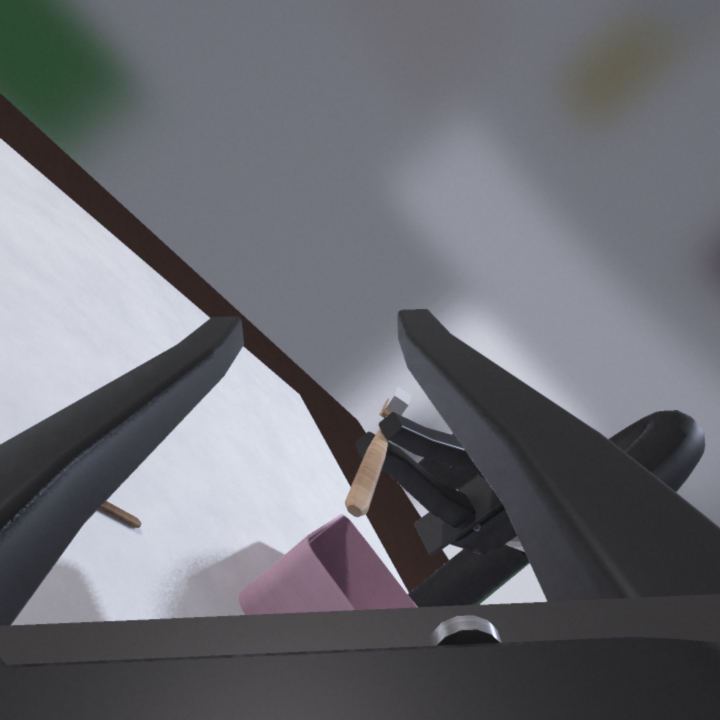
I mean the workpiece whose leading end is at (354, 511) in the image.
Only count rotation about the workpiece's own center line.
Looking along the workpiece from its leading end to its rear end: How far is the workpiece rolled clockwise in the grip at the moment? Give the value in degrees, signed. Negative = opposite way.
-15
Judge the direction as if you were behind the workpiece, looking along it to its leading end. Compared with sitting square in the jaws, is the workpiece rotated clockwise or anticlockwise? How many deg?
15 deg clockwise
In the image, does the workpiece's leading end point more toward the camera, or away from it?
toward
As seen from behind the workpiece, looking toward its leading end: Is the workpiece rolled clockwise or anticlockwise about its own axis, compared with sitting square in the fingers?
clockwise
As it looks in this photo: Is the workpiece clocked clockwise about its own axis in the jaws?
no
